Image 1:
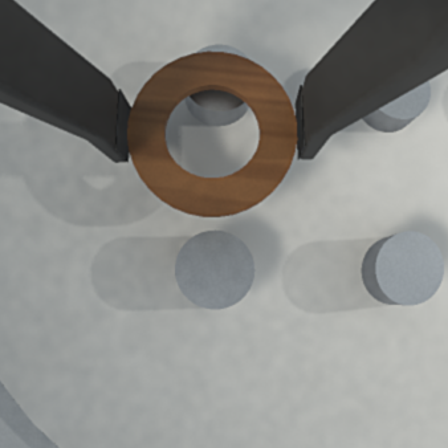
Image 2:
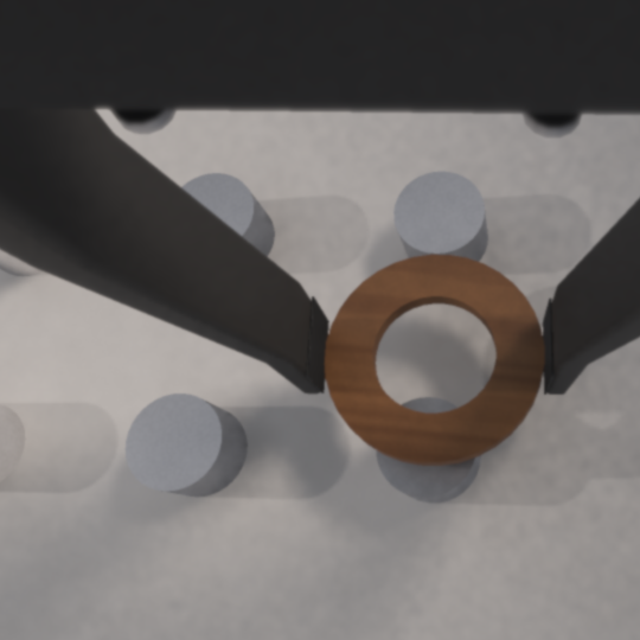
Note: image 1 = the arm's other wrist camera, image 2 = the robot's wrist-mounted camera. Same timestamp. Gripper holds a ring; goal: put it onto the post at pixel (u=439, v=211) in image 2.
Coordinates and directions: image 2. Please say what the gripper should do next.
Swing the ring's tail end 2 degrees to the left, pivoting on its leading end. Move the ring 13.3 mm to the right and 42.6 mm away from the viewer. Then push it straight on.
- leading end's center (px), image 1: (212, 134)
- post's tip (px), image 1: (214, 269)
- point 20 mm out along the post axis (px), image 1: (216, 267)
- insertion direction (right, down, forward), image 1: [-0.09, 0.28, 0.96]
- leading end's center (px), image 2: (436, 359)
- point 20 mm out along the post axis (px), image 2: (428, 172)
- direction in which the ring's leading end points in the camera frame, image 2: [0.03, 0.32, 0.95]
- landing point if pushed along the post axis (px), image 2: (437, 363)
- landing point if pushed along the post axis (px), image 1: (212, 137)
